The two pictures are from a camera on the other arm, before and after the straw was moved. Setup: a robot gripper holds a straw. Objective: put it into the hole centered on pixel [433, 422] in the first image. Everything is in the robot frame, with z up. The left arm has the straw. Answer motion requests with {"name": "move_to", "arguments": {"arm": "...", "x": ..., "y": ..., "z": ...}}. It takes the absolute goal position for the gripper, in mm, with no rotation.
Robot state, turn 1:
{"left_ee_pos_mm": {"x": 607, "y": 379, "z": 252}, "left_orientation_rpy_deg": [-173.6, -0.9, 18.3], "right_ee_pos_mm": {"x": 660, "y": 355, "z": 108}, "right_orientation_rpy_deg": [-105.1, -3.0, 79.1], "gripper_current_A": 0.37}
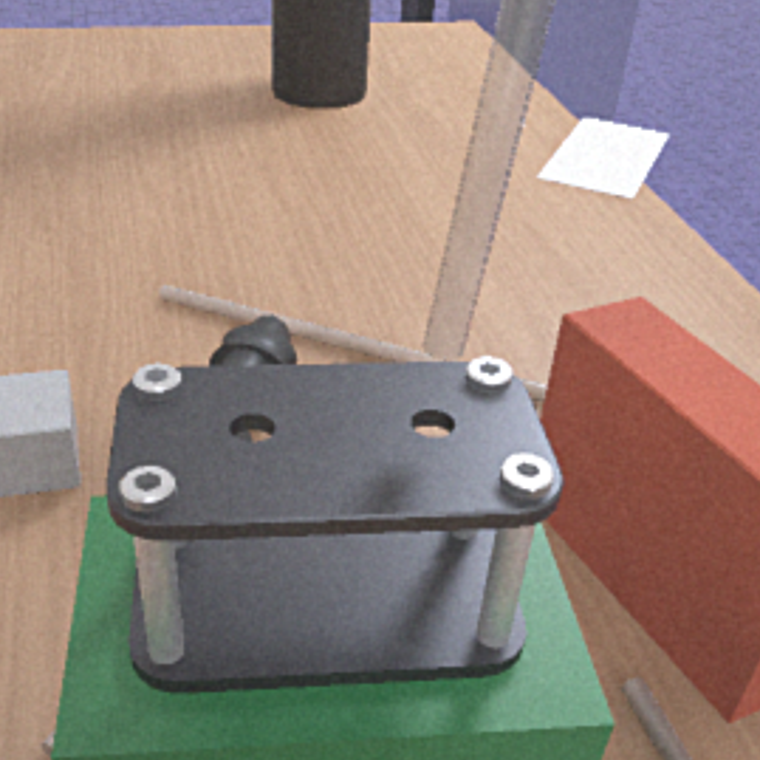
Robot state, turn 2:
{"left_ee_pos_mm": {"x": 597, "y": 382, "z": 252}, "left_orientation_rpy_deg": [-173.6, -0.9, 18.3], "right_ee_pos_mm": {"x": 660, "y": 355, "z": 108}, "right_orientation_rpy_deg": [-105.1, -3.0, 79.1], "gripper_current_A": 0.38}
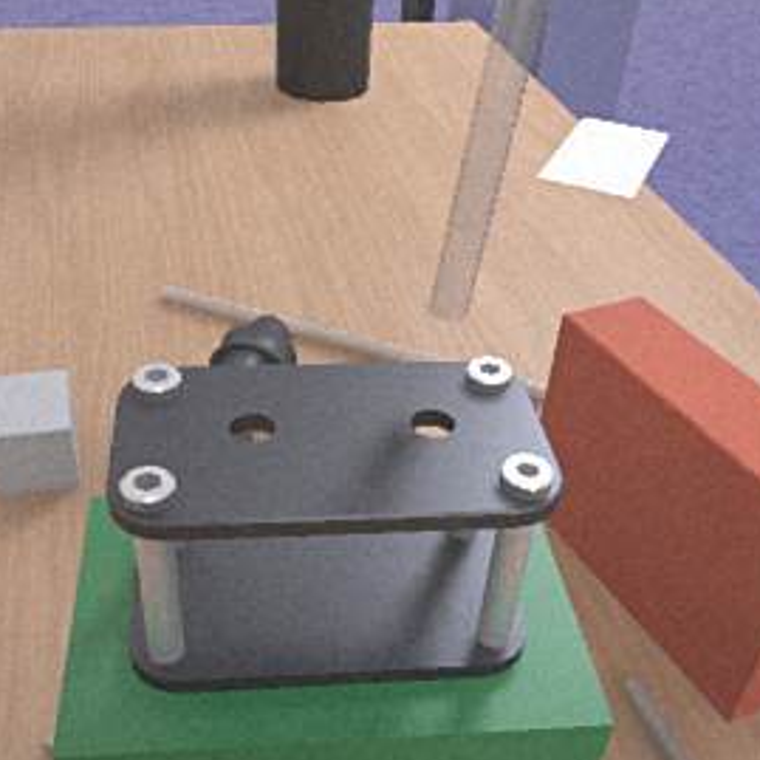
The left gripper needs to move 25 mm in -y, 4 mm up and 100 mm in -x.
{"name": "move_to", "arguments": {"arm": "left", "x": 497, "y": 357, "z": 256}}
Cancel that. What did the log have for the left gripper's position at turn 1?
{"x": 607, "y": 379, "z": 252}
